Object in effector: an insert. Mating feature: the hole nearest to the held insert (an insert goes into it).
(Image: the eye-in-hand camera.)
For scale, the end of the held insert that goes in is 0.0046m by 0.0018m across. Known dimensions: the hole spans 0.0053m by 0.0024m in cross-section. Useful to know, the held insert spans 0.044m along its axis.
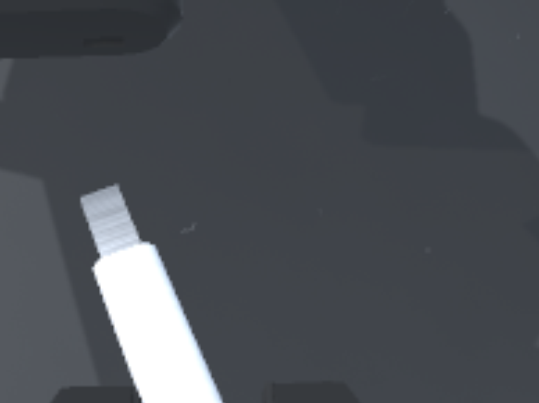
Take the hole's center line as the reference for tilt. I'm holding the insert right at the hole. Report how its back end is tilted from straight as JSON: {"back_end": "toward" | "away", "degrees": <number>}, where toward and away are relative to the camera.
{"back_end": "toward", "degrees": 28}
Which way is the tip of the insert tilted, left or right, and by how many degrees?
Left, 17 degrees
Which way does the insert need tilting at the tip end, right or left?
Right
